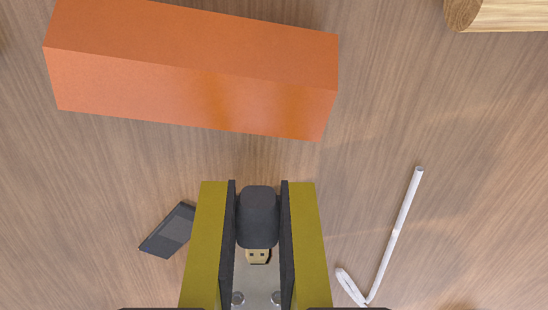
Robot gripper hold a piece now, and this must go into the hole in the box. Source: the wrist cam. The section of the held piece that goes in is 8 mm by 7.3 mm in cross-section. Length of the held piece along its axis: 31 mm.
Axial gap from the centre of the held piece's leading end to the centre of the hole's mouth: 1.2 mm
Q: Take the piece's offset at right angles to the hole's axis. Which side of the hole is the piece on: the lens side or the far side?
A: the lens side
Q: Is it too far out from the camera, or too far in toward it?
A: Too far in toward the camera, 0.9 mm.
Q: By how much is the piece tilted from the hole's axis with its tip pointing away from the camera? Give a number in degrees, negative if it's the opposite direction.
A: 0
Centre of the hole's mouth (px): x=259, y=254
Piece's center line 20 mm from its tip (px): x=257, y=219
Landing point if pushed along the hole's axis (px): x=256, y=256
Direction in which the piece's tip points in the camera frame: [-0.04, 0.74, 0.67]
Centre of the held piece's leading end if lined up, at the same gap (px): x=259, y=252
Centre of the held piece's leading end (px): x=257, y=254
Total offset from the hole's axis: 1.3 mm
